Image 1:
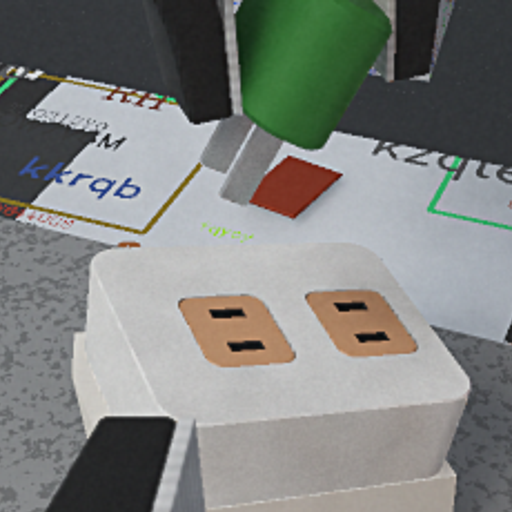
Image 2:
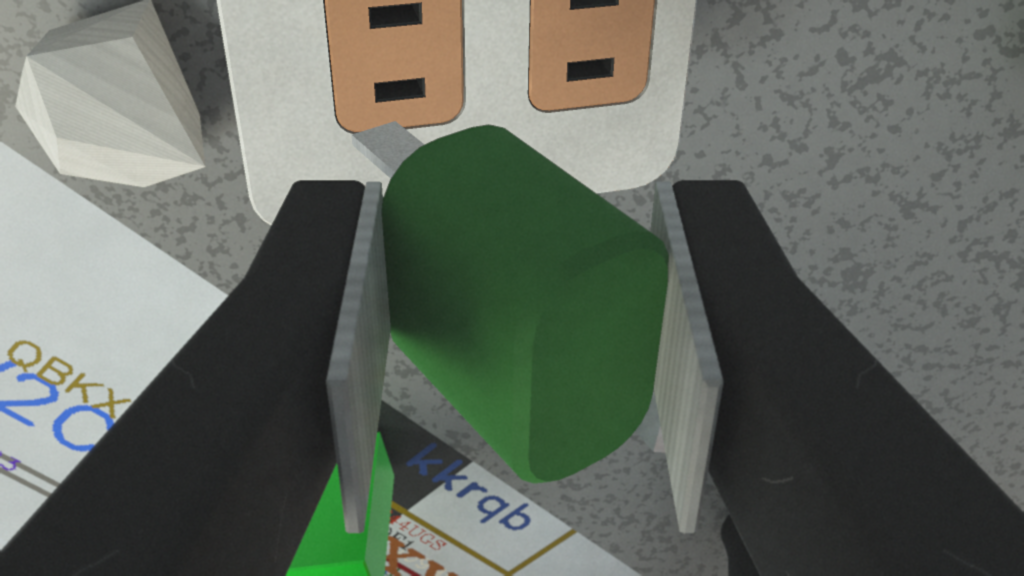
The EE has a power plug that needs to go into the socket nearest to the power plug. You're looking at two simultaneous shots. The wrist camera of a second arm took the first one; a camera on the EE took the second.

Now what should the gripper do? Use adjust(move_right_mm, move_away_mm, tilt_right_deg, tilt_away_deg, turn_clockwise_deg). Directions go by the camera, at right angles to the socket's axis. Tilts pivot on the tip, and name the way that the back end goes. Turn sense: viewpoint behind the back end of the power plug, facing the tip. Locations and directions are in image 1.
adjust(8.5, 3.6, -19, -8, 0)
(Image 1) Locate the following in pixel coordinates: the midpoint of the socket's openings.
(236, 329)
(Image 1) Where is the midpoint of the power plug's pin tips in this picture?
(221, 184)
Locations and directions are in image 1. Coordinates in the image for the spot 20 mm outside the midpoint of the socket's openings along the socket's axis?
(250, 254)
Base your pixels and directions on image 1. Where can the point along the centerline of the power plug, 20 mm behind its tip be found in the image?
(269, 99)
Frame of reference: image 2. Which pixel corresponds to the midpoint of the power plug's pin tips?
(375, 174)
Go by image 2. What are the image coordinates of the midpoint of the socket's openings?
(397, 53)
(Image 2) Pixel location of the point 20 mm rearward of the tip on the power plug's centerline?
(459, 249)
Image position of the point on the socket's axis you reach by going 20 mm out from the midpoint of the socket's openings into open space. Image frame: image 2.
(421, 110)
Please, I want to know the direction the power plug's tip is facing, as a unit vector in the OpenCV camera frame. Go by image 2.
[-0.57, -0.51, 0.65]
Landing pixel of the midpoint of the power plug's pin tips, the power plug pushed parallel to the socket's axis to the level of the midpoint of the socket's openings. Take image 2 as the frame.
(340, 58)
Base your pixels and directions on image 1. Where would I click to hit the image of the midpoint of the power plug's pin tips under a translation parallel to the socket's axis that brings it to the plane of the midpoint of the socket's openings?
(198, 331)
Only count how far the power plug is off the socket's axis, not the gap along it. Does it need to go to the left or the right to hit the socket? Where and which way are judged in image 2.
right
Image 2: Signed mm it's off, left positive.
8.9 mm
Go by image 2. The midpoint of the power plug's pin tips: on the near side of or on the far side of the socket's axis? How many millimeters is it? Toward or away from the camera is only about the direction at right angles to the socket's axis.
2.5 mm to the near side
